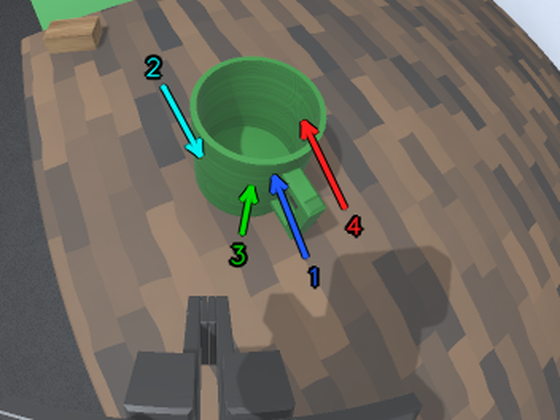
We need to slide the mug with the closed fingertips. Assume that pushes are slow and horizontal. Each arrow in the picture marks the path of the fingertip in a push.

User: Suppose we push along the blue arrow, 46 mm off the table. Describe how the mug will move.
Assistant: It slides along with almost no turn.
